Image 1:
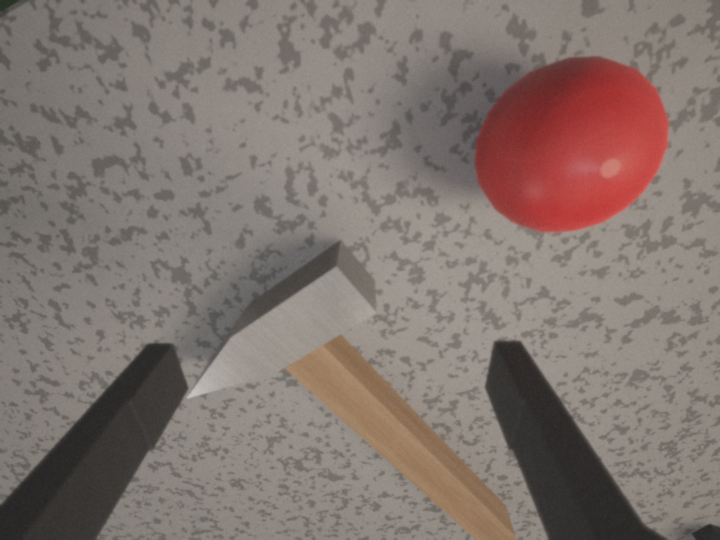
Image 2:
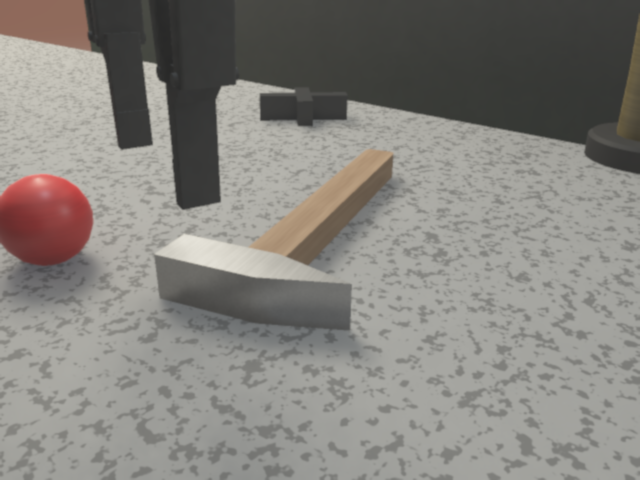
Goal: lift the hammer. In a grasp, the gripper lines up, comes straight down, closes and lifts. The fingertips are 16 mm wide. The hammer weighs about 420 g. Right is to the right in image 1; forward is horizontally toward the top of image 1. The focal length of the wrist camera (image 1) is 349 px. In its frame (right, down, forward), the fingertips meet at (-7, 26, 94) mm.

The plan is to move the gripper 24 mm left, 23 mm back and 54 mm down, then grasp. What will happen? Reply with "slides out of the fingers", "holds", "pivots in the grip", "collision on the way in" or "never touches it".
holds
